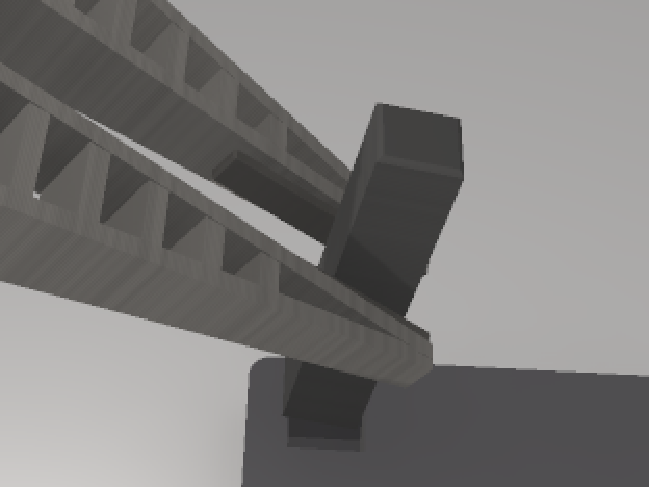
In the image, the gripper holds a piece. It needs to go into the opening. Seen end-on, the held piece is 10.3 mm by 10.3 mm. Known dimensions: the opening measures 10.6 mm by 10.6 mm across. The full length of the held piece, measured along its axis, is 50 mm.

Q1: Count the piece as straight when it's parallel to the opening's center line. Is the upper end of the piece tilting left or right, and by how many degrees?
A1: Right, 11 degrees
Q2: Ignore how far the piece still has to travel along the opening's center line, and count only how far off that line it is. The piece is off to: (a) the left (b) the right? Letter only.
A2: a
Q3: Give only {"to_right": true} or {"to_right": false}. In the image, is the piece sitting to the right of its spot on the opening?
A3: {"to_right": false}
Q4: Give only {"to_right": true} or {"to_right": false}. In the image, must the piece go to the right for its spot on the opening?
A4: {"to_right": true}
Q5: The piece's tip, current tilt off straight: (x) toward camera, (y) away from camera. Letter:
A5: y
